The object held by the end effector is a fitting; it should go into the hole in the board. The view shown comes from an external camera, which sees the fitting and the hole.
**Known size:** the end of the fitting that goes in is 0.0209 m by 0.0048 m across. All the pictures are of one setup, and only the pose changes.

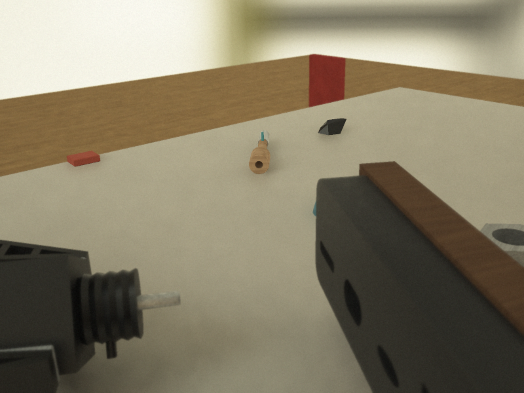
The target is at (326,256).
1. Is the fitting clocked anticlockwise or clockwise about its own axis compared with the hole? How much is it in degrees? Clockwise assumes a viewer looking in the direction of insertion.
30° anticlockwise

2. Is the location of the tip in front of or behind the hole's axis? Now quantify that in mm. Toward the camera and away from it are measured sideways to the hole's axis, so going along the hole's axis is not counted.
0.2 mm in front

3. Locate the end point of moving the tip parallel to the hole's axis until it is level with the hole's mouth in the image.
(329,282)

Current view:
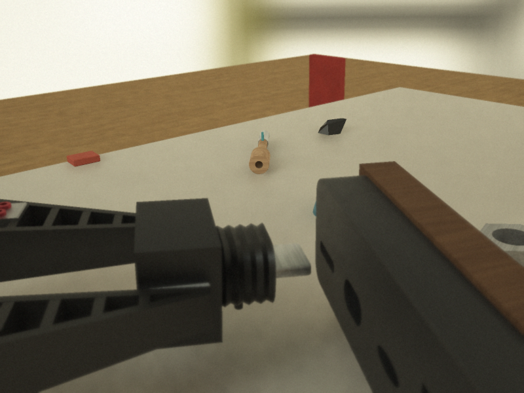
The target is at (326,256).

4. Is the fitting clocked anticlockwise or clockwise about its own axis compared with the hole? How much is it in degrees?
0°

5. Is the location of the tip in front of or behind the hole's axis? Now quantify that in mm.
0.0 mm

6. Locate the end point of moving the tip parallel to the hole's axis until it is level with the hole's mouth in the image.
(326,256)

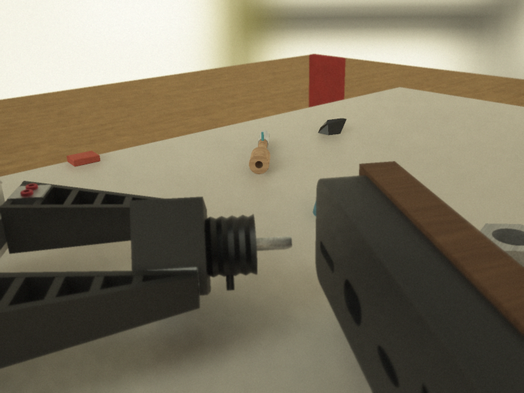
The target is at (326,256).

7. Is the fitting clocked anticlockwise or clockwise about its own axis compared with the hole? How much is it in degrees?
30° anticlockwise

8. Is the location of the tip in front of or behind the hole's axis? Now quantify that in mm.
21.7 mm behind

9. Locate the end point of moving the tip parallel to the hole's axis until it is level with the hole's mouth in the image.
(313,240)

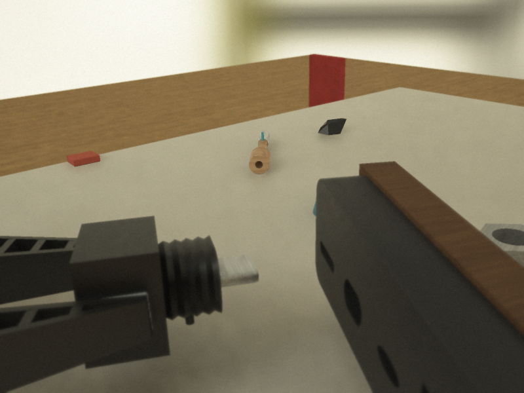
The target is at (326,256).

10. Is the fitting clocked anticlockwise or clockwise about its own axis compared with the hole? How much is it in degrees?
7° anticlockwise

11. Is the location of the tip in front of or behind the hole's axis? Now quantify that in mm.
0.9 mm behind

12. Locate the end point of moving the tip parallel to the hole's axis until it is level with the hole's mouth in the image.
(326,260)

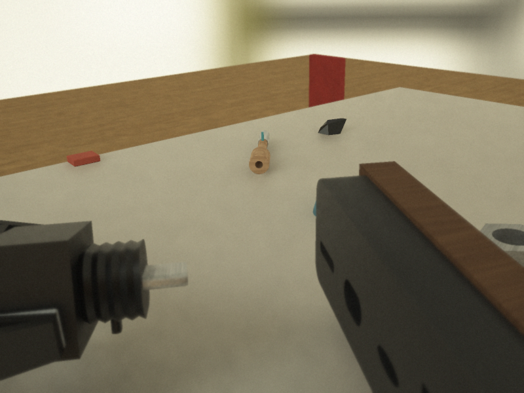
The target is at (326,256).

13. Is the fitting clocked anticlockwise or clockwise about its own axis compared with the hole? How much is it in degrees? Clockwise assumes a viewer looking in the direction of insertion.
16° anticlockwise

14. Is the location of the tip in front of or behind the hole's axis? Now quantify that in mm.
12.1 mm in front

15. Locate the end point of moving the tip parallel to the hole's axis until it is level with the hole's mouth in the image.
(334,259)

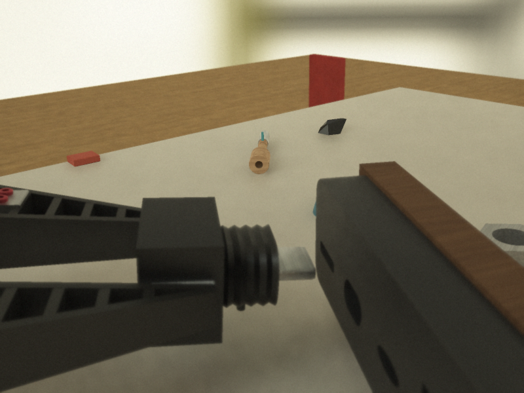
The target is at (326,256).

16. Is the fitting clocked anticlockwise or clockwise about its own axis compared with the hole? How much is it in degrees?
0°

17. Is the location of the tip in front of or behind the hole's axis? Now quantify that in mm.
3.1 mm in front

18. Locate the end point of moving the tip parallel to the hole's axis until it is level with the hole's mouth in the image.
(329,260)

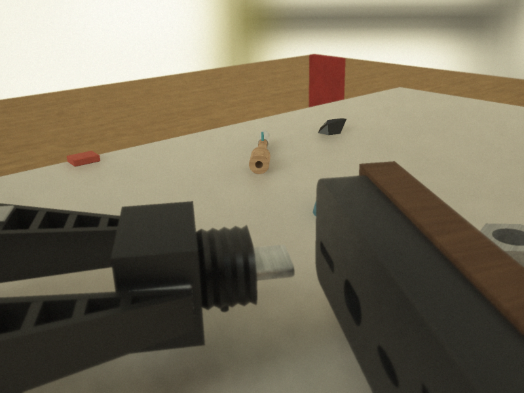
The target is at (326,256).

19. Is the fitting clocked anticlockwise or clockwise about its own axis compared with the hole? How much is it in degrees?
0°

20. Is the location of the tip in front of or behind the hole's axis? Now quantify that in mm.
0.0 mm

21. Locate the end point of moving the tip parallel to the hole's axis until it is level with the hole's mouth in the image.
(326,256)

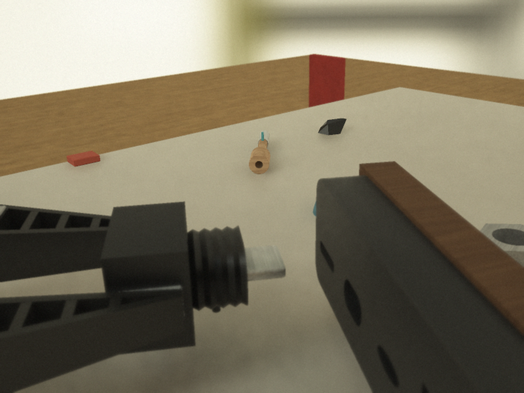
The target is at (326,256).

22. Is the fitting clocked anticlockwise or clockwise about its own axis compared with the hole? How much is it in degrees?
0°

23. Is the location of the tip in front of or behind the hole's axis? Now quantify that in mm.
0.1 mm in front

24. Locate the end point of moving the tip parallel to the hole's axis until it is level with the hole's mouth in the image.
(326,256)
